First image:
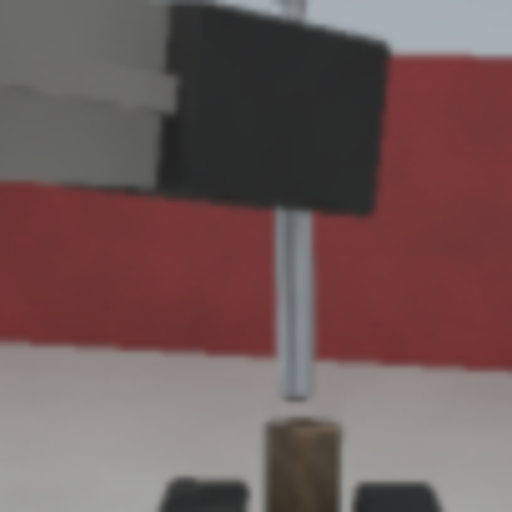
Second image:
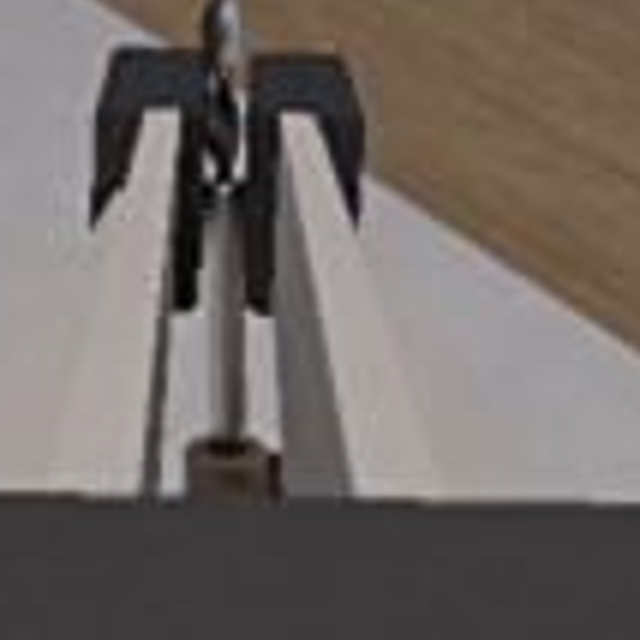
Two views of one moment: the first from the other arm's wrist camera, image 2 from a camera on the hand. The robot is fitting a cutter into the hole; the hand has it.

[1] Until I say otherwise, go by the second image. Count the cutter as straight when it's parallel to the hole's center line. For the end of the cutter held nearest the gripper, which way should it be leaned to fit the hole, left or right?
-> right

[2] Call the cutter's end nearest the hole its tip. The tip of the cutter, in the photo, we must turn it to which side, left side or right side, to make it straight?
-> left

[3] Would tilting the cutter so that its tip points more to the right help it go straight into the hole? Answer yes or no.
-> no

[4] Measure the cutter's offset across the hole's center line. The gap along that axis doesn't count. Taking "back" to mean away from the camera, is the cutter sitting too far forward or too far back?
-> too far forward

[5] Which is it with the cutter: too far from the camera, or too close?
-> Too close to the camera, 1 mm.

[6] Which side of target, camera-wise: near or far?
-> Near.
